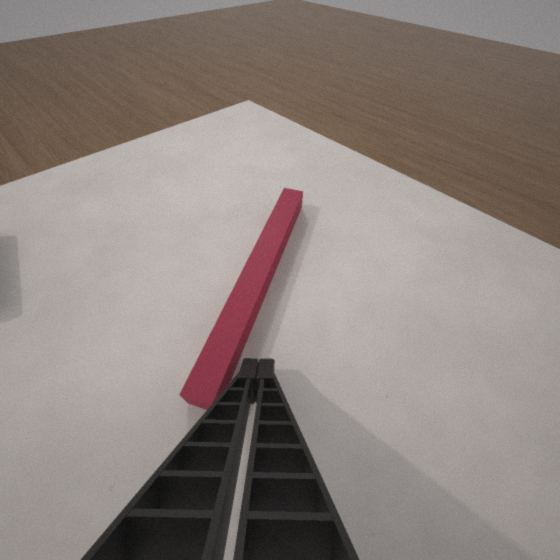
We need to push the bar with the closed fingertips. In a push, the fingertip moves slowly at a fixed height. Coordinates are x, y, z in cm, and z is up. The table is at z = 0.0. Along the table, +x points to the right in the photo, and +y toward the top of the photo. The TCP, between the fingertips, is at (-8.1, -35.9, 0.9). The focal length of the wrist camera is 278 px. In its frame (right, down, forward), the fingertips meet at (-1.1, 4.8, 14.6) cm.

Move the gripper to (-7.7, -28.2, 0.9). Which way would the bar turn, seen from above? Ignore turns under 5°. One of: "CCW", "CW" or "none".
none

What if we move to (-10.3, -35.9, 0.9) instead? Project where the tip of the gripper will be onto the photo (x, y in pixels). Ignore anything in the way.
(217, 370)

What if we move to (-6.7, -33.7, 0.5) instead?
(285, 336)

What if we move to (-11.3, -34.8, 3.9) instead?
(187, 325)

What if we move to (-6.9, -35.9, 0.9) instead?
(281, 370)

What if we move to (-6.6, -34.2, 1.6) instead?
(286, 336)
